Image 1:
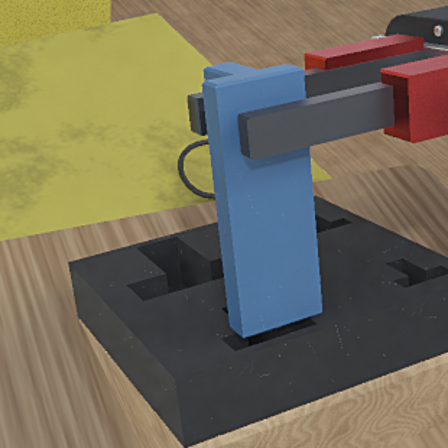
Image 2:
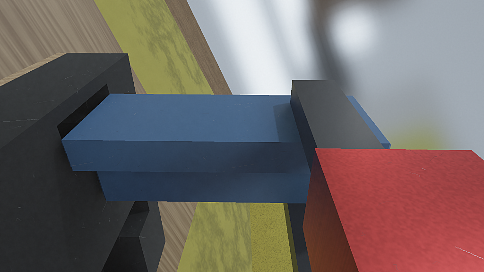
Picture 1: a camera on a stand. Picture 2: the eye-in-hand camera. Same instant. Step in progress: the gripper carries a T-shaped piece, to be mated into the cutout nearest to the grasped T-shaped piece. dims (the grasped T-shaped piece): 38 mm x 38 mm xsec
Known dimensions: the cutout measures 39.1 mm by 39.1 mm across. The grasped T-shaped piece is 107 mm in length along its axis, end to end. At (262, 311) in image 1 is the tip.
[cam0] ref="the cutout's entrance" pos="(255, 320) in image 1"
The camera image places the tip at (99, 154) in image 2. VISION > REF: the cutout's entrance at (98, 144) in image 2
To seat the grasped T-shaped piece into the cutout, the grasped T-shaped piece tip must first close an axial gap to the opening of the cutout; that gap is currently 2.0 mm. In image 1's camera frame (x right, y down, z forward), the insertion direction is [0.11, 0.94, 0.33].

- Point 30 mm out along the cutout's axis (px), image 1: (248, 256)
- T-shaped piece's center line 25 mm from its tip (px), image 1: (256, 258)
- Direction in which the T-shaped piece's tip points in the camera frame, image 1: [0.11, 0.94, 0.33]
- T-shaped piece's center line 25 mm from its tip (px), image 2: (159, 155)
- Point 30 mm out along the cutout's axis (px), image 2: (169, 144)
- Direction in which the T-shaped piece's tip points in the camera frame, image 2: [-1.00, -0.01, 0.01]
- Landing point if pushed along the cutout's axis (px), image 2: (94, 154)
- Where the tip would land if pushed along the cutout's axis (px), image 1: (262, 315)
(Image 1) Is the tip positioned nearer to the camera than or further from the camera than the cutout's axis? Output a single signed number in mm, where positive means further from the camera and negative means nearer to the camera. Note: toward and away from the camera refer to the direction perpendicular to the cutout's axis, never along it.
4
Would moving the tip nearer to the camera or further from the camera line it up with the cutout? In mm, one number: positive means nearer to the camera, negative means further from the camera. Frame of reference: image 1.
4
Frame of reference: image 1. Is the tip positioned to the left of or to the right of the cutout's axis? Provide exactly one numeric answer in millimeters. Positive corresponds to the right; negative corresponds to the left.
4
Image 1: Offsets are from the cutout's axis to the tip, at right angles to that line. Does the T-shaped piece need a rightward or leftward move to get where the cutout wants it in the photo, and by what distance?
Leftward, 4 mm
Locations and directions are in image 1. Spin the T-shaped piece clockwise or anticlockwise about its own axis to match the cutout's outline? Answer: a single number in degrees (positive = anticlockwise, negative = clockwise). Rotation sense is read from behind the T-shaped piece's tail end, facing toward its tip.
0
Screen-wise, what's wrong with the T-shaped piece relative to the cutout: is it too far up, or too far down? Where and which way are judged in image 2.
It's too far down on the screen.
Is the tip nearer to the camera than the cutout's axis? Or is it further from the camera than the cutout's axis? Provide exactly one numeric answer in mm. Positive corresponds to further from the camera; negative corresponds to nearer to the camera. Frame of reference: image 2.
-3
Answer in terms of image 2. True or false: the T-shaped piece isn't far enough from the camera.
True
